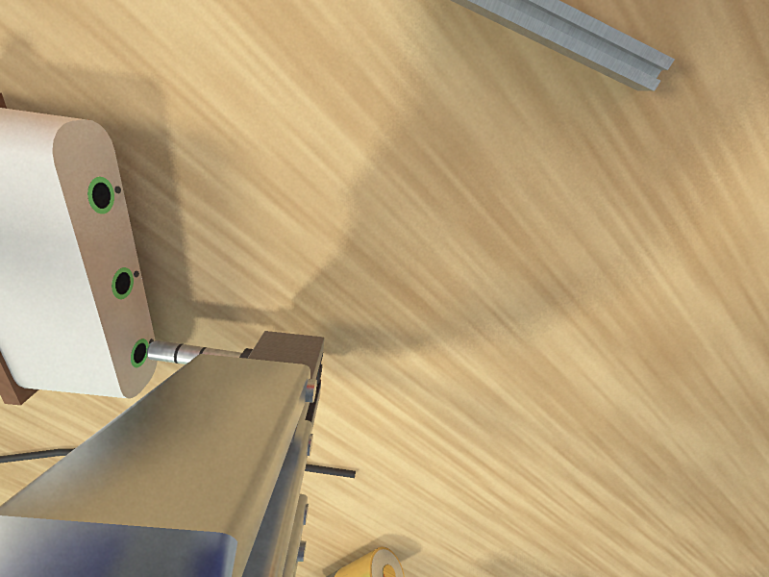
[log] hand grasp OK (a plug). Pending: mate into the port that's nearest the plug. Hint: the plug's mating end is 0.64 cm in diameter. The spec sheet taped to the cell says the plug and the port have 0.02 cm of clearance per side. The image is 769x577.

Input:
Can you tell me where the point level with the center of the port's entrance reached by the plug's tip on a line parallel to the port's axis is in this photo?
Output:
[138, 348]

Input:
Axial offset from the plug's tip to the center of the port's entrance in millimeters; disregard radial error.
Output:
3.9 mm

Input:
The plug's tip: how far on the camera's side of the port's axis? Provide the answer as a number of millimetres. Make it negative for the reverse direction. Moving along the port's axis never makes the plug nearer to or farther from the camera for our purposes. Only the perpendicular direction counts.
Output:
1.4

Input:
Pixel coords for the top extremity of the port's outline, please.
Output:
[142, 342]

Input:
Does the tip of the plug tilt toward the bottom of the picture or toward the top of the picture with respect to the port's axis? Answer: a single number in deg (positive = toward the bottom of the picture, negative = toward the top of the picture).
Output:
-2

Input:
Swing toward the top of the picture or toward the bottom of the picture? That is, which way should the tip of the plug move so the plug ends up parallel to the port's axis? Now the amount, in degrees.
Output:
down, 2°

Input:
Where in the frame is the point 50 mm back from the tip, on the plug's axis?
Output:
[304, 371]

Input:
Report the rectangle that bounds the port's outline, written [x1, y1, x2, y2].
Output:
[133, 342, 146, 363]

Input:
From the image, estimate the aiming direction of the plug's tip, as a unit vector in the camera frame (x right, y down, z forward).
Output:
[-0.99, -0.15, -0.04]

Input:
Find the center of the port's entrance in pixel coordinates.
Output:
[139, 353]

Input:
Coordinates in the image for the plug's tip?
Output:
[151, 349]
